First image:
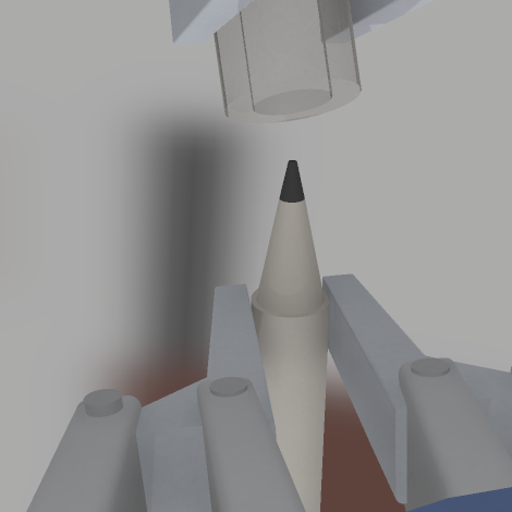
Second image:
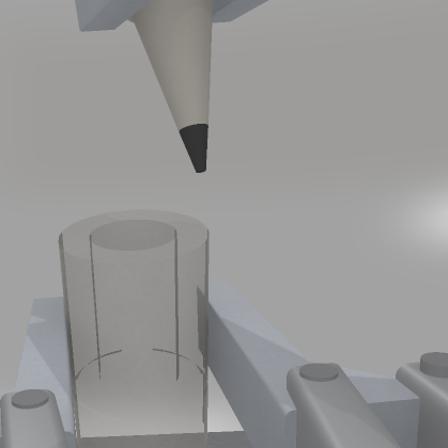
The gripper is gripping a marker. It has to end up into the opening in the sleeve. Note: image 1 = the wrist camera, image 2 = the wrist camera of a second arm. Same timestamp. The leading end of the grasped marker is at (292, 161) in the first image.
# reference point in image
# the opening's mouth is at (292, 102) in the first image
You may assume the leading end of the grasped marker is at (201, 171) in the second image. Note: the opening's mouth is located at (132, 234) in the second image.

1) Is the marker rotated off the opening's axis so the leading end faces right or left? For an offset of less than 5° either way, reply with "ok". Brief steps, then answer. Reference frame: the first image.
Leading end at (292, 161)
50 mm back along its center line: (288, 410)
If it were straight, that would be at (334, 465)
The difference has a component of 42.6 px left
At about 5.58 px/mm, that's 42.6 / 5.58 = 7.6 mm
Its rear end leans asin(7.6 / 50) = 9° that way, so its leading end points right
Answer: right
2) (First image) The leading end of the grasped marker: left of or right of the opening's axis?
left
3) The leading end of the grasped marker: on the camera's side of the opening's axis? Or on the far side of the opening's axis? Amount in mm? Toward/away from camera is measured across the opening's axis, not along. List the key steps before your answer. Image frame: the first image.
The first image: leading end at (292, 161), opening at (292, 102)
The second image: leading end at (201, 171), opening at (132, 234)
Let g be the gap along the axis, d the offset away from the first image's camera, and s the offset to the right in the first image
s ≈ -1.4 mm
In the first image it looks 9.0 mm out along the axis: 0.96 g + 0.27 d = 9.0
In the second image it looks 10.1 mm across the axis (right is positive): -0.53 d - 0.85 s = 10.1
Solving: g = 14.1 mm, d = -16.8 mm
Answer: 16.8 mm to the camera's side
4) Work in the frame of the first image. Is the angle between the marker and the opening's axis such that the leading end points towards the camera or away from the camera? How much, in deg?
29° towards
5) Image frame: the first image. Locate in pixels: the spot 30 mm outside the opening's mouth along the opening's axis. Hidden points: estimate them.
(314, 263)
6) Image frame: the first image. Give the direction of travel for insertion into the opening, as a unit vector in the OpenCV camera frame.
[-0.14, -0.99, -0.01]
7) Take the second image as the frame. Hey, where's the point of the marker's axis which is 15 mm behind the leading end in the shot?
(183, 70)
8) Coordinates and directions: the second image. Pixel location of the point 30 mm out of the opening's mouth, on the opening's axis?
(124, 46)
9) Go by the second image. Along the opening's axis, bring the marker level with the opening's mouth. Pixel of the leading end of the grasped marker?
(200, 262)
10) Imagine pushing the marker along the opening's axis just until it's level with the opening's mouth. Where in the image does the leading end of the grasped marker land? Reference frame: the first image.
(280, 75)
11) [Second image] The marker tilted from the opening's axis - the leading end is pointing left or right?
right
